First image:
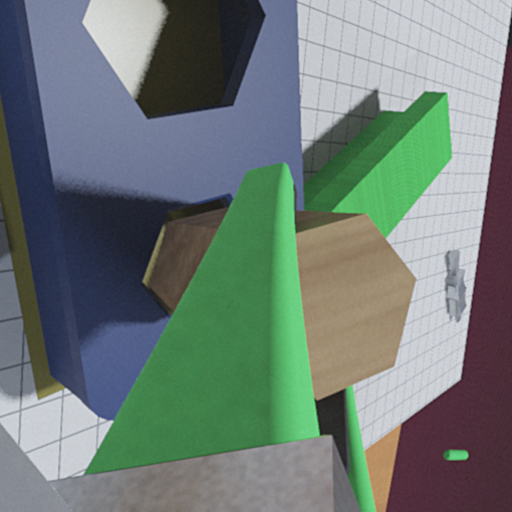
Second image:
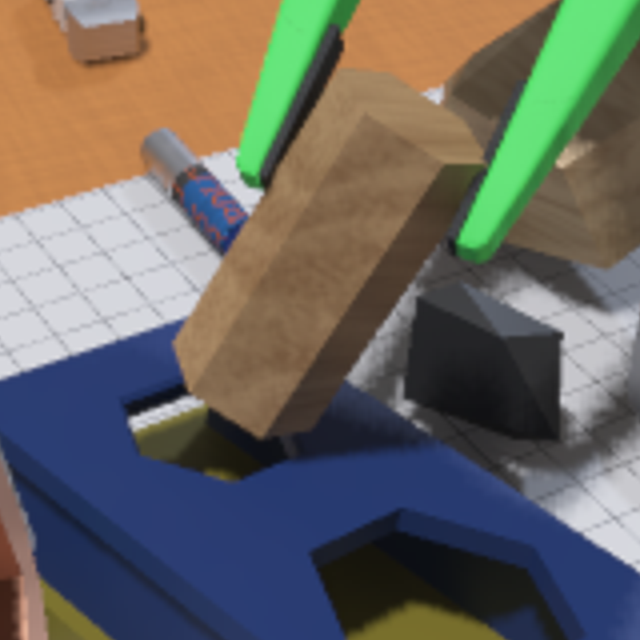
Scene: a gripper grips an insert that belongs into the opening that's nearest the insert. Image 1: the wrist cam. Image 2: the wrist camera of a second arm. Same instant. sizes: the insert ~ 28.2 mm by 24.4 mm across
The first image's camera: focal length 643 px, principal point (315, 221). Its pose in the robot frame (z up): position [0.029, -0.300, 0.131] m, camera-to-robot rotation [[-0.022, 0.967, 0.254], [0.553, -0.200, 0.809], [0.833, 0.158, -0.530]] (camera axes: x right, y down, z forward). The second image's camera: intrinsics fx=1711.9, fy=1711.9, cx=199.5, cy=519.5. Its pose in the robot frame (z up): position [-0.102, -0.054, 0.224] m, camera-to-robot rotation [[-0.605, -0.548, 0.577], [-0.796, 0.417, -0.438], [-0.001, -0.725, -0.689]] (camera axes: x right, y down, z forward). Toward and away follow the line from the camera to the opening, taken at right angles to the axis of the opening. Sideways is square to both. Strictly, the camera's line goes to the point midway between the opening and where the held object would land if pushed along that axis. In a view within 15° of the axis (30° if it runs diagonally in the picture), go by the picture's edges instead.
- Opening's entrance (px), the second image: (211, 424)

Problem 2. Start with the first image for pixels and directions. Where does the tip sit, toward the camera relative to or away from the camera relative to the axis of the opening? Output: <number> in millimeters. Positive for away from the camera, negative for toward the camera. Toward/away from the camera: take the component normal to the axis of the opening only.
-4.4

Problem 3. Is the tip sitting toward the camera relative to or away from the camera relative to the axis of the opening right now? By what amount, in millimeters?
Toward, 4.4 mm
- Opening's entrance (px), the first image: (205, 261)

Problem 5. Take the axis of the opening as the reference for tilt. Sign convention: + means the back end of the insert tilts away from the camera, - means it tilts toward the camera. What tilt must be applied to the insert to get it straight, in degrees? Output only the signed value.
+20

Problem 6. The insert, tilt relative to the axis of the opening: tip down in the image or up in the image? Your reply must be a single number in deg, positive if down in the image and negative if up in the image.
3

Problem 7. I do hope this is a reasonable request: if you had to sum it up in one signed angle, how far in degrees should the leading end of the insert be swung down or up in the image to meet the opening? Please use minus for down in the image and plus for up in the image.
+3°
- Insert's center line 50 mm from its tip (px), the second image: (395, 147)
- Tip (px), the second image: (241, 386)
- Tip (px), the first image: (210, 267)
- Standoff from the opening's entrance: 7.5 mm
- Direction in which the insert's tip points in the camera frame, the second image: [-0.47, 0.71, 0.52]
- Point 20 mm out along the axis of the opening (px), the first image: (261, 285)
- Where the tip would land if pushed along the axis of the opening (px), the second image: (235, 423)
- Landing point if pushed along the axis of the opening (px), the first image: (190, 259)
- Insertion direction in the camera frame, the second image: [-0.14, 0.80, 0.59]
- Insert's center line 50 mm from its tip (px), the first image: (322, 299)
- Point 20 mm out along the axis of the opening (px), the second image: (228, 325)

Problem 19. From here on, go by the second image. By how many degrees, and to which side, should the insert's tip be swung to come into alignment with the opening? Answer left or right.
20 degrees, right
